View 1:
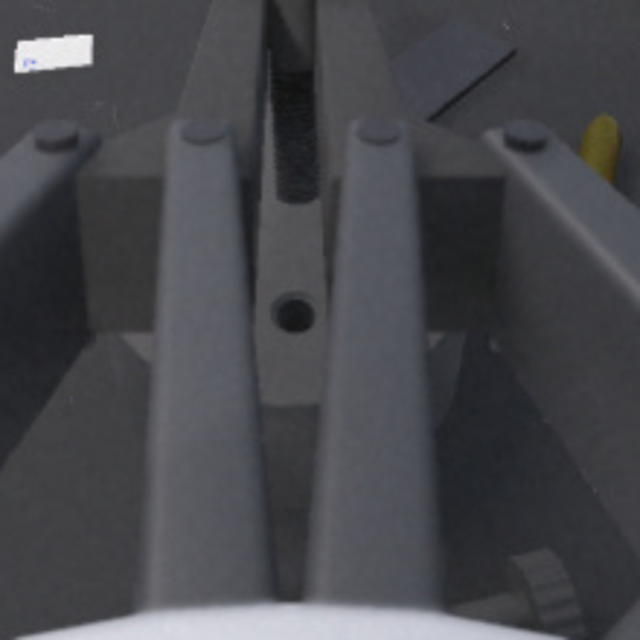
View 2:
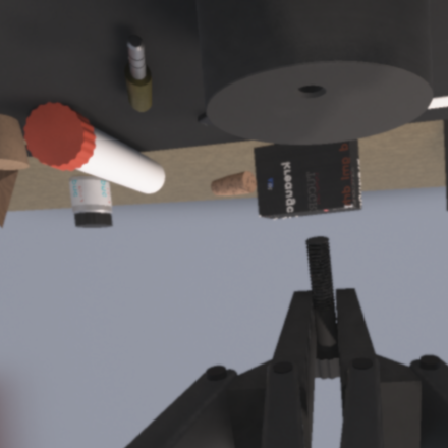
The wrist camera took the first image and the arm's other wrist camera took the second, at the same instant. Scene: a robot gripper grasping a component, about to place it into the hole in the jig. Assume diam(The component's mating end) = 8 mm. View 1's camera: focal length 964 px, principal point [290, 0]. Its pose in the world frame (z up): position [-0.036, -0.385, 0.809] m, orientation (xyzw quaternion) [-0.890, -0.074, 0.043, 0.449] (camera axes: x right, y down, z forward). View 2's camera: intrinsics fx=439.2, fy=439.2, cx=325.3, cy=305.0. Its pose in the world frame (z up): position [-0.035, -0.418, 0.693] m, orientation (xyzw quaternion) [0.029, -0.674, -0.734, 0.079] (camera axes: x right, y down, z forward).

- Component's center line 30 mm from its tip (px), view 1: [291, 28]
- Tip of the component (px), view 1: [297, 195]
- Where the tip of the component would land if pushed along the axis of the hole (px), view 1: [299, 369]
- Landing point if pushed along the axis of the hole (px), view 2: [306, 75]

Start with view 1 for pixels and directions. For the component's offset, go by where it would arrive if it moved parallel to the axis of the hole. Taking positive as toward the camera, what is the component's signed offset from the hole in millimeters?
+13.6 mm

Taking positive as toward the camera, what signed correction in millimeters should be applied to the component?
-13.6 mm
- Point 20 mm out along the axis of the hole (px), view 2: [314, 150]

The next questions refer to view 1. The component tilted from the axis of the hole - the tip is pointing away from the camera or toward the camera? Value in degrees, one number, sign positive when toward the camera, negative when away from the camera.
20
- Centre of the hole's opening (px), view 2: [310, 91]
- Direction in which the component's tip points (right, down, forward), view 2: [-0.09, -0.90, -0.42]

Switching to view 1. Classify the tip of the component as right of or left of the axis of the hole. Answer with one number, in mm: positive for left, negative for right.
-0.6
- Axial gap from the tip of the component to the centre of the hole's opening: 51.7 mm
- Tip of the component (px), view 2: [317, 239]
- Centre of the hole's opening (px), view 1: [296, 312]
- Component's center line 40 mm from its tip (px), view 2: [328, 345]
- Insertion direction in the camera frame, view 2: [-0.06, -0.99, -0.09]
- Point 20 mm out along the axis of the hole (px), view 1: [295, 251]
